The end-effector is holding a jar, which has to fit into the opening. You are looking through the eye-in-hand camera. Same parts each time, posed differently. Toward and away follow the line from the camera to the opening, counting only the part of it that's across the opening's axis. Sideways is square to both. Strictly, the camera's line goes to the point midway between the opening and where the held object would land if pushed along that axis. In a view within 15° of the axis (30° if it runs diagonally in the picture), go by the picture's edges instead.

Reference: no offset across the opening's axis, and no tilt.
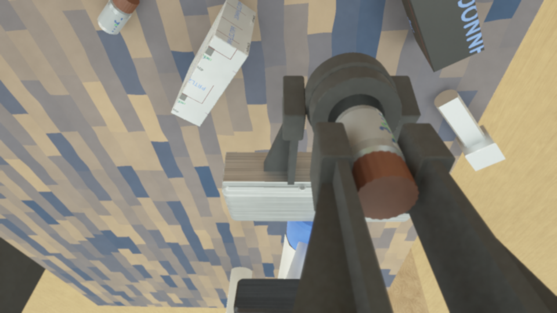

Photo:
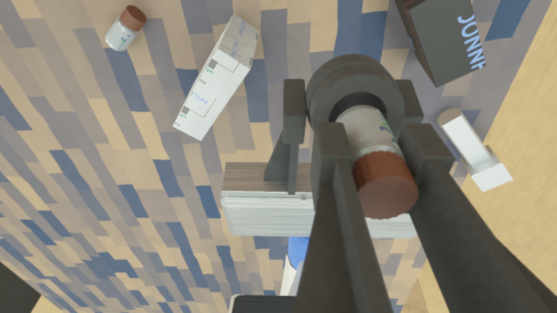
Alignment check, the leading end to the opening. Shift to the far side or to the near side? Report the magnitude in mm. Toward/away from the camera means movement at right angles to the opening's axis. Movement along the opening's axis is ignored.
near side, 1.9 mm
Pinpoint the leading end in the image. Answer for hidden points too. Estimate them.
[357, 124]

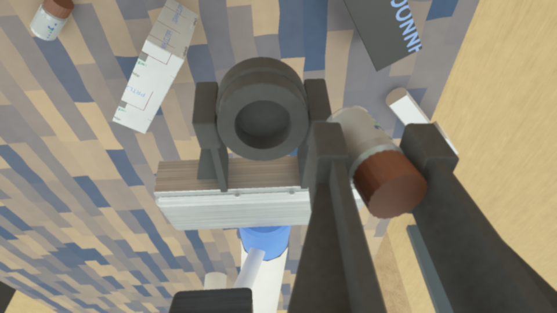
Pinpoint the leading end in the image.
[344, 125]

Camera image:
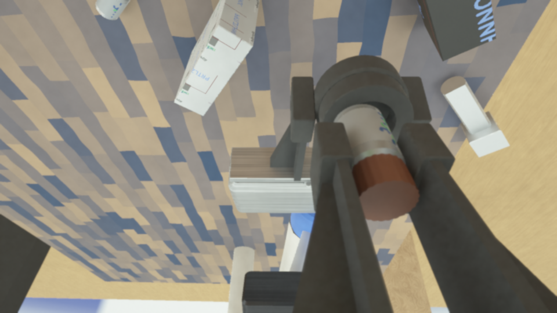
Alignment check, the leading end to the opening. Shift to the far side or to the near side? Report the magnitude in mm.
far side, 4.0 mm
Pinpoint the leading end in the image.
[356, 122]

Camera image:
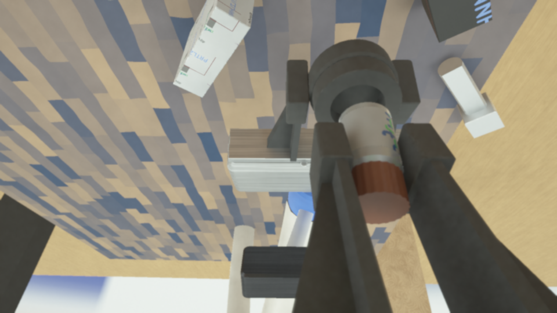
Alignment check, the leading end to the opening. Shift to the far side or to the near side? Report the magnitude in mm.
far side, 3.1 mm
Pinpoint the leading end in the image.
[363, 118]

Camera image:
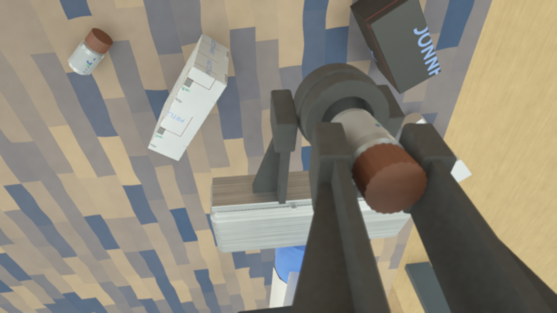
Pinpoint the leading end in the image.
[349, 129]
